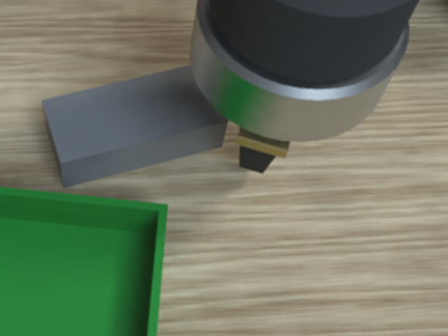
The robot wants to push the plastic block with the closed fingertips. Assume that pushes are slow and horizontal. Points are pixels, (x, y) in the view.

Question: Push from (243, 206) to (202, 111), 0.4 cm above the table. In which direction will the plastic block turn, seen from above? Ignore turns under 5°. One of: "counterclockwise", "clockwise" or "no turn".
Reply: counterclockwise
